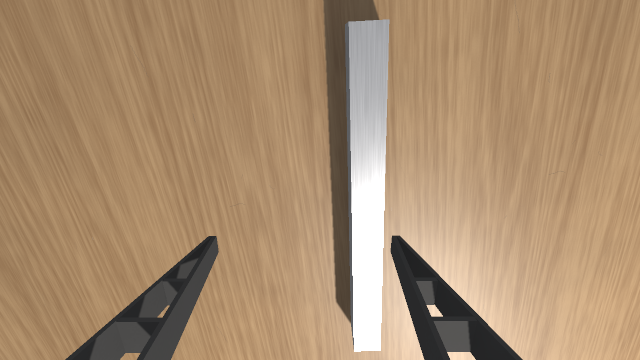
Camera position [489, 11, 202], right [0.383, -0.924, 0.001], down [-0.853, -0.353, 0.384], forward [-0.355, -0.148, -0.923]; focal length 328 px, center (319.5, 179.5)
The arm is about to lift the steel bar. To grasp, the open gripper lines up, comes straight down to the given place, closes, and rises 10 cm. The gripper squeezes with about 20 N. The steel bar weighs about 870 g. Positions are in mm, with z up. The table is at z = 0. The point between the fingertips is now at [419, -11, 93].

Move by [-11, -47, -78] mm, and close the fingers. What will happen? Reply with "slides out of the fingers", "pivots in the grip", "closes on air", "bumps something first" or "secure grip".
secure grip

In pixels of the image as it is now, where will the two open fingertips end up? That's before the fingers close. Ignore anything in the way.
[318, 213] and [424, 212]

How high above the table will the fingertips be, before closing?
15 mm

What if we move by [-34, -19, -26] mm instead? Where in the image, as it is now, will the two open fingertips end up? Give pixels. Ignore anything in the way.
[250, 280] and [383, 279]

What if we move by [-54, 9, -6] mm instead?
[171, 322] and [318, 321]

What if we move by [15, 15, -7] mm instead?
[196, 191] and [371, 191]

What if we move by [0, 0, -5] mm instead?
[220, 237] and [388, 237]
